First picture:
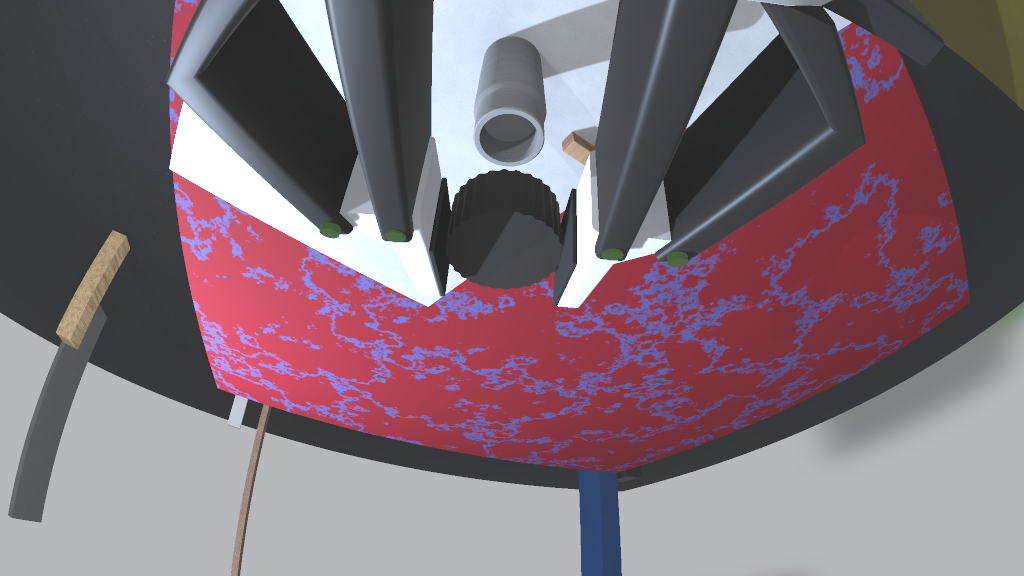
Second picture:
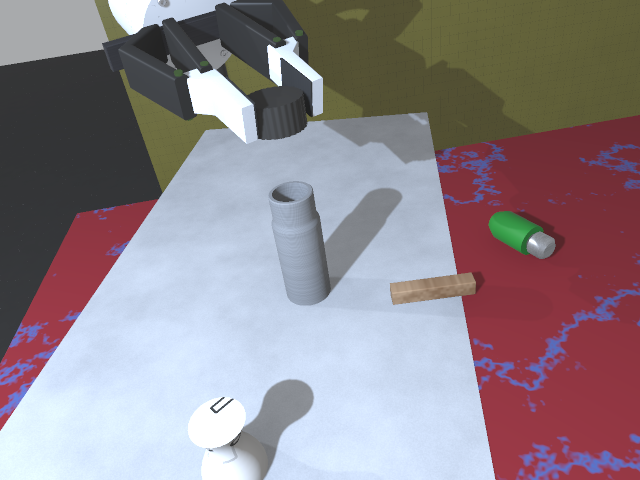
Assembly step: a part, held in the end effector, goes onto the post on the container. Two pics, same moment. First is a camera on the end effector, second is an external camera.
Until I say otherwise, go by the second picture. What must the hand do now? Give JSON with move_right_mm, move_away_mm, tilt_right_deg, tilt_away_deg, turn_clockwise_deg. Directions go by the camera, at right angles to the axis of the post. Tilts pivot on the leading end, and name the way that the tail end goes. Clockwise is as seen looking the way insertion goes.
{"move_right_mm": 0.1, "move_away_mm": 0.0, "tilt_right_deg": 0, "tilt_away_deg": 0, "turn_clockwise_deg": 0}
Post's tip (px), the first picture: (508, 139)
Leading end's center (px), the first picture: (505, 212)
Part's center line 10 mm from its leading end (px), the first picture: (504, 235)
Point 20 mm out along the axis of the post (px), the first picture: (507, 169)
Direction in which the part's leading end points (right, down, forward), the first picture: [0.01, -0.80, 0.60]
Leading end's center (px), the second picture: (278, 127)
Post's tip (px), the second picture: (290, 192)
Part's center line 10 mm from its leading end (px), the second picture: (274, 110)
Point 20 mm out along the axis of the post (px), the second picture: (284, 162)
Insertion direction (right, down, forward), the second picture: [0.12, 0.81, 0.57]
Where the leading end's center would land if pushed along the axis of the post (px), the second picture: (290, 192)
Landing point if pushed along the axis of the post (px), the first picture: (508, 138)
